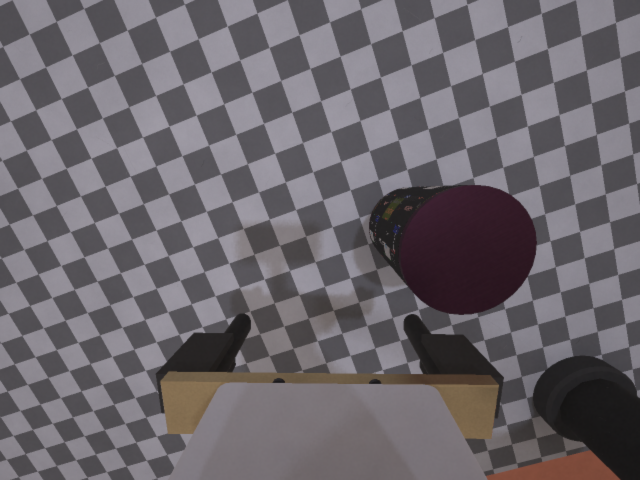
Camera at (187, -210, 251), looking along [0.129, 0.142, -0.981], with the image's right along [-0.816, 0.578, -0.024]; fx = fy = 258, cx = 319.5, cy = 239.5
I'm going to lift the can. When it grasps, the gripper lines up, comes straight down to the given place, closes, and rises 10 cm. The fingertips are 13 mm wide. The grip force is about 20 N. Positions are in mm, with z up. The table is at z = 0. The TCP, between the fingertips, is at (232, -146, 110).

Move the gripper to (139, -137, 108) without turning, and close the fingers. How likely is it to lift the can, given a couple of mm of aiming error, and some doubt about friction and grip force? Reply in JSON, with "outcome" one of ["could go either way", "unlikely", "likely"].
{"outcome": "could go either way"}
